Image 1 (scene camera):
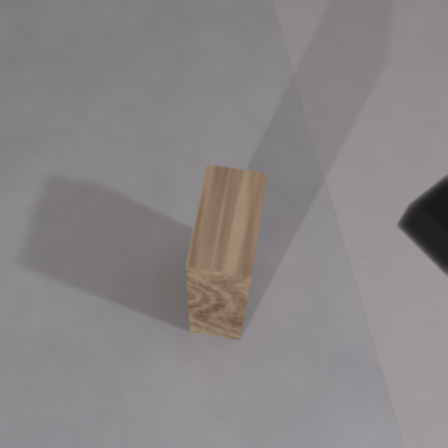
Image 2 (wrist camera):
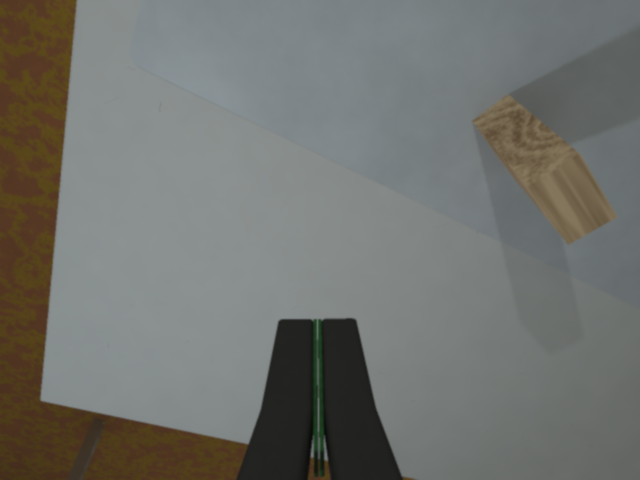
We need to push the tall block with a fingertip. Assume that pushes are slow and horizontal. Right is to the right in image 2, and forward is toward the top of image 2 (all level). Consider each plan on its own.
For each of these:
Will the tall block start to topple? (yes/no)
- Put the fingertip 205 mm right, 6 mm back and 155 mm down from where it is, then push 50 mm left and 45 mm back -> yes
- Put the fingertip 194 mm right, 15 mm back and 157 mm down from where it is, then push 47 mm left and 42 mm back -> yes
